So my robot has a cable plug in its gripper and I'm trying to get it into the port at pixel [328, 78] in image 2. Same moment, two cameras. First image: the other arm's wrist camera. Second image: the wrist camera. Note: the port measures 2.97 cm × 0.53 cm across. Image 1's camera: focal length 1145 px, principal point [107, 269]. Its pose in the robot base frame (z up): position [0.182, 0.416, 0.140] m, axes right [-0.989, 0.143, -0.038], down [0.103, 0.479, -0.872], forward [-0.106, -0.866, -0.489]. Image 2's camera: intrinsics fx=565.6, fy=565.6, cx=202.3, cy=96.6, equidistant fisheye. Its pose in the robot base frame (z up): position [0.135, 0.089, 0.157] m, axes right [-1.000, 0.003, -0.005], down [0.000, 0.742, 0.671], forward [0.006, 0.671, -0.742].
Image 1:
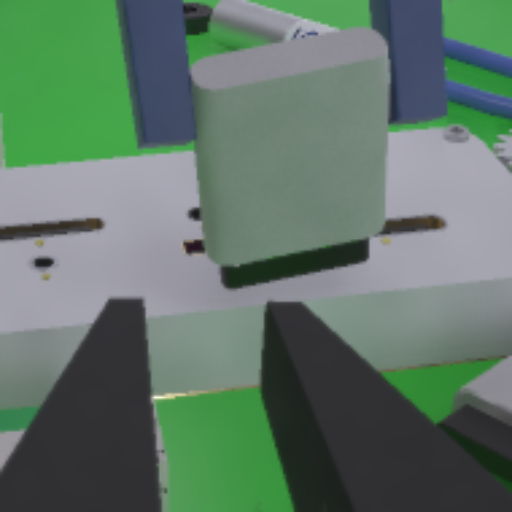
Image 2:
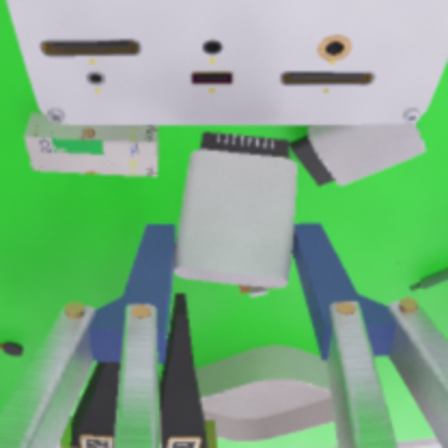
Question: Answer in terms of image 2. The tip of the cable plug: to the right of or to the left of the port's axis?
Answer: left
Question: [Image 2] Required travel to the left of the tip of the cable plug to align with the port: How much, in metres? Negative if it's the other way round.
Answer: -0.0289
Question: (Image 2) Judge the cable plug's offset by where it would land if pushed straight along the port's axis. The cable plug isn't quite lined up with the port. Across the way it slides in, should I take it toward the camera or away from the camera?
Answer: toward
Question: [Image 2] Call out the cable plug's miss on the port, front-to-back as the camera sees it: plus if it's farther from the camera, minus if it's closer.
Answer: +16.5 mm
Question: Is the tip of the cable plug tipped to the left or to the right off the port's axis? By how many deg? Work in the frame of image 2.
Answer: right, 8 deg
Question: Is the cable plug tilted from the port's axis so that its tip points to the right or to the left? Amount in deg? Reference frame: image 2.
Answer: right, 8 deg
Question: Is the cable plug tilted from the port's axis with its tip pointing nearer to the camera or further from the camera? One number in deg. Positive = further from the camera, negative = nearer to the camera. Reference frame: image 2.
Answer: -5
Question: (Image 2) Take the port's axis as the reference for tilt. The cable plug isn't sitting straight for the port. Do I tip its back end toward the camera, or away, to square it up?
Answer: Toward
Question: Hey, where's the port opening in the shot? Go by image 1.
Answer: [377, 228]
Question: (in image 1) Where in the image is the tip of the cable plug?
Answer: [294, 268]
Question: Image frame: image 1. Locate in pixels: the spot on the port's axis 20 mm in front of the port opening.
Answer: [388, 147]
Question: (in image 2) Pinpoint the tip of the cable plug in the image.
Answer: [246, 139]
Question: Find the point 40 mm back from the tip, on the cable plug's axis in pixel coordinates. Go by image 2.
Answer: [233, 251]
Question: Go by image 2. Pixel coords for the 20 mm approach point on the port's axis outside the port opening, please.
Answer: [337, 127]
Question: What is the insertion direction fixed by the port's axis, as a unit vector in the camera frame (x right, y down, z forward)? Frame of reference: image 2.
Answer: [0.00, -0.74, 0.68]
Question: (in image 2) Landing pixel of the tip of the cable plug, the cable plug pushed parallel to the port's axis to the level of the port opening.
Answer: [245, 122]
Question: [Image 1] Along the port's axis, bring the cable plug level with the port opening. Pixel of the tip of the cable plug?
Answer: [292, 297]
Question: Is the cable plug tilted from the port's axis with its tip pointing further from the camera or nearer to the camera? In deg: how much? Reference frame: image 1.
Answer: further, 9 deg
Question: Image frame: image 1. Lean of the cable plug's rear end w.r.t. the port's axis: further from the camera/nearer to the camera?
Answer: nearer
